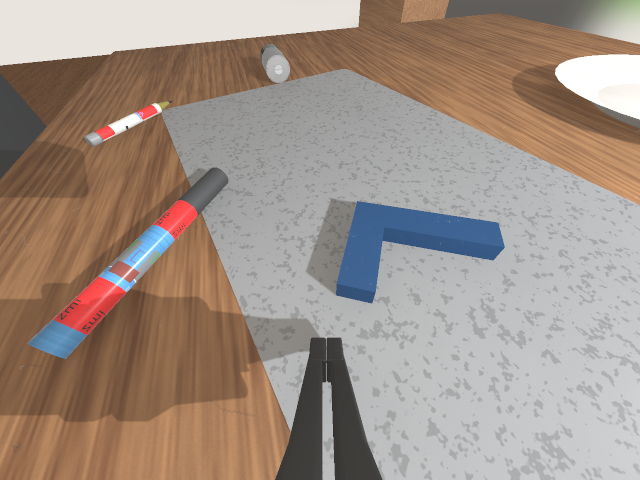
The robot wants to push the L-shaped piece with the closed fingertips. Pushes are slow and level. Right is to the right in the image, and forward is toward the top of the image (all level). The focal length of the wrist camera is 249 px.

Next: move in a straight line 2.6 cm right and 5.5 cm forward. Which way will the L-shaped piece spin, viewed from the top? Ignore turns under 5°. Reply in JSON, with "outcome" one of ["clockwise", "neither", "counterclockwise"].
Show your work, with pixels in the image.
The push goes from [326, 347] to [367, 250].
In the image, it goes mostly up.
The center of mass is at [402, 238].
The push's line passes left of the center of mass.
Pushing up, left of the center of mass, turns it clockwise.
Answer: {"outcome": "clockwise"}

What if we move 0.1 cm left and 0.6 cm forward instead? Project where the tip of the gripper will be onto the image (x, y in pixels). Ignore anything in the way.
[323, 334]

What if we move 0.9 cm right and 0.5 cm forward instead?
[344, 336]
